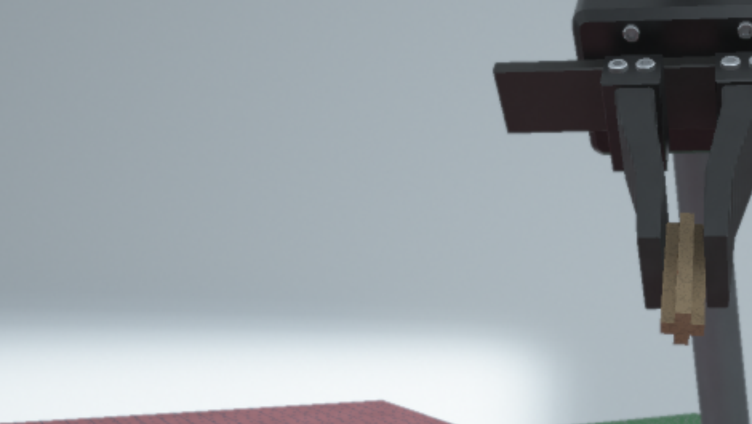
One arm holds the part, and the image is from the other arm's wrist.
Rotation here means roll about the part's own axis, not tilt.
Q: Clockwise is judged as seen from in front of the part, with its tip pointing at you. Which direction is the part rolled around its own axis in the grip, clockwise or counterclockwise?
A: Clockwise
